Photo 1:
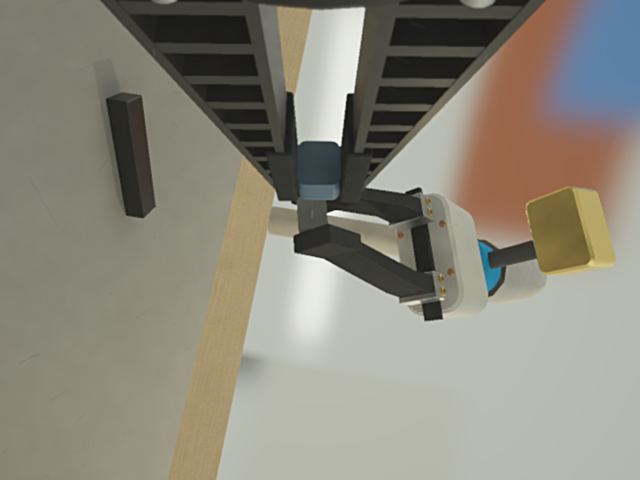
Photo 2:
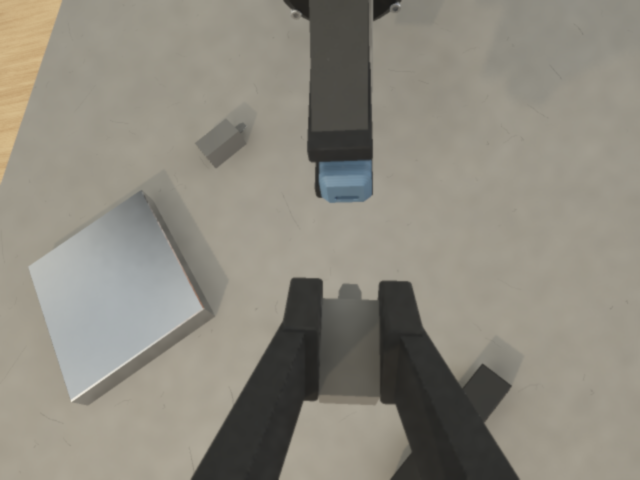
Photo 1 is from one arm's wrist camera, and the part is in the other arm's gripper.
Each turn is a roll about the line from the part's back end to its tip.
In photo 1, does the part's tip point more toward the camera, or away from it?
toward

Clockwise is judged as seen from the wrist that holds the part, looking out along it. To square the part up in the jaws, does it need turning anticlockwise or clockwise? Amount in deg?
0.0°

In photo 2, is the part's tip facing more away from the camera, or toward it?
away
